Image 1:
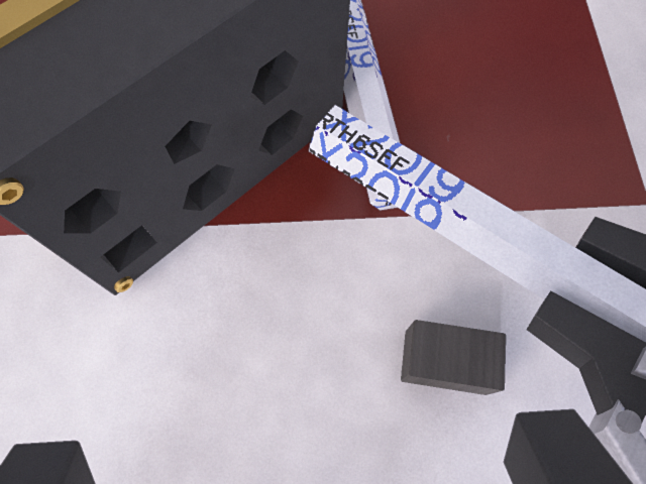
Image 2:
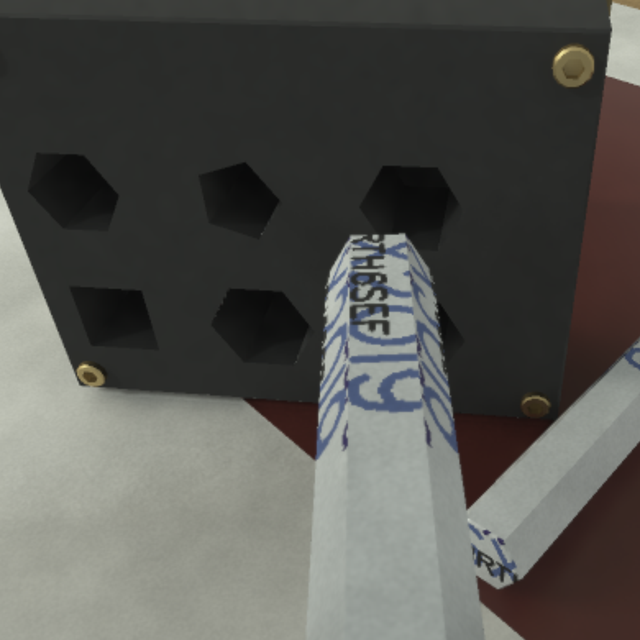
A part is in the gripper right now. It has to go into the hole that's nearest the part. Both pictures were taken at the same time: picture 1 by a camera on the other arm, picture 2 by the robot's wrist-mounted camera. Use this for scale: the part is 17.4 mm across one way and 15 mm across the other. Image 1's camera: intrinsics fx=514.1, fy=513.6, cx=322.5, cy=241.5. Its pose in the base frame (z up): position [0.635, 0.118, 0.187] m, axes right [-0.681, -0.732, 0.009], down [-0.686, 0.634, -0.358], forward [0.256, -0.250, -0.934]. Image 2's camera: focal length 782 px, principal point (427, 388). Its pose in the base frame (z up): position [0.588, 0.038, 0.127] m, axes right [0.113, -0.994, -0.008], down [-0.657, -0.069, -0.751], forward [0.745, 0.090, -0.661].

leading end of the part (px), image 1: (325, 130)
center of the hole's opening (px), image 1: (274, 78)
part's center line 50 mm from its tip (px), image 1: (473, 220)
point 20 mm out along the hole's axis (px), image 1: (317, 118)
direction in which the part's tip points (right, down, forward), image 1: [-0.80, -0.55, 0.24]
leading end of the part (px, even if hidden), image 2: (379, 274)
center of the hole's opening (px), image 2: (411, 209)
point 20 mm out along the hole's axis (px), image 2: (396, 266)
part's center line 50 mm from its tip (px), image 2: (389, 500)
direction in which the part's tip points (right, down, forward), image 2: [-0.07, -0.63, 0.77]
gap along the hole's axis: 25.4 mm
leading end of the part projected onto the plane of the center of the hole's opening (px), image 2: (401, 200)
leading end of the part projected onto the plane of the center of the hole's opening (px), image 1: (269, 78)
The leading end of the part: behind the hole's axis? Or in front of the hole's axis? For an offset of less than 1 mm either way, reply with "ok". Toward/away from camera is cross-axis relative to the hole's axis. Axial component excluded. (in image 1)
in front
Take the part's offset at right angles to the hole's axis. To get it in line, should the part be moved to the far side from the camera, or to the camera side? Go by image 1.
To the far side from the camera, 2.4 mm.
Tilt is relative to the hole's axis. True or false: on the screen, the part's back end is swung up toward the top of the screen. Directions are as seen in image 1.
True
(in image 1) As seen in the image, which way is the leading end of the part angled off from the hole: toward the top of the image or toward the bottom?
bottom
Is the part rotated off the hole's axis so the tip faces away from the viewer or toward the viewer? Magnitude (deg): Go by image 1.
toward, 2.5°
